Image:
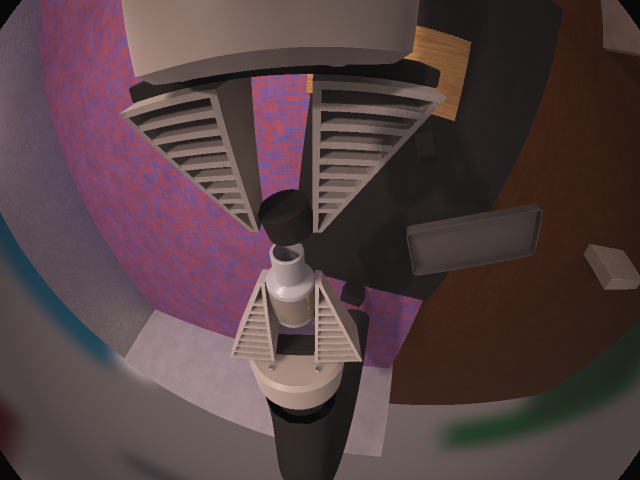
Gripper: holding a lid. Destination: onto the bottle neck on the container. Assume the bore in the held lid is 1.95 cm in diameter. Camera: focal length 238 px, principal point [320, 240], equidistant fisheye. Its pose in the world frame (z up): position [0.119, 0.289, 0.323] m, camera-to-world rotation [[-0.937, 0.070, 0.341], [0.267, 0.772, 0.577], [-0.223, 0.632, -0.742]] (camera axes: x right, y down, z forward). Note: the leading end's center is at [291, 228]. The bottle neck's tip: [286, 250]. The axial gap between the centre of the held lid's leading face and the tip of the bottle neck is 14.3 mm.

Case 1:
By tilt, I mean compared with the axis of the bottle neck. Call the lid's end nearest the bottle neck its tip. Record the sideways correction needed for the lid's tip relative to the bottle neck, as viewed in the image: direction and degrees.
Left, 13°
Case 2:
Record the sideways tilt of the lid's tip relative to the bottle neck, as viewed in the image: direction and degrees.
Right, 13°
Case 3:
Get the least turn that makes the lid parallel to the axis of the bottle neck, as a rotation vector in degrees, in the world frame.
[6, -2, -12]
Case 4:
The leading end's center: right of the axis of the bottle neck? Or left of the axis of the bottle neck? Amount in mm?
3 mm right
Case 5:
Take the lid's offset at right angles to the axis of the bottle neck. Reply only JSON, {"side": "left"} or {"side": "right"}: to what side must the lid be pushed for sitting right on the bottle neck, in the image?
{"side": "left"}
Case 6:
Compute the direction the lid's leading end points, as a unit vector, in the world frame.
[0.10, 0.98, -0.16]
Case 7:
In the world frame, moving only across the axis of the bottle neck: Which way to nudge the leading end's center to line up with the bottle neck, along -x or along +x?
+x
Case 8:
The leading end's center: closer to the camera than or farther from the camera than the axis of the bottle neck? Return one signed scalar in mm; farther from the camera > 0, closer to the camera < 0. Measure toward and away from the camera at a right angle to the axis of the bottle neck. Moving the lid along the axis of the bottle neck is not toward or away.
1
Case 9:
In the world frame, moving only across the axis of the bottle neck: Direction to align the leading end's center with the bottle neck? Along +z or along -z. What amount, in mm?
2 mm +z
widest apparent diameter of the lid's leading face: 48 px
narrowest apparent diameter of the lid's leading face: 32 px
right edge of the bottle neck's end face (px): [304, 249]
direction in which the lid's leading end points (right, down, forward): [0.20, 0.66, 0.72]
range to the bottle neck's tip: 12.1 cm
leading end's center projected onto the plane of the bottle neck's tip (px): [293, 249]
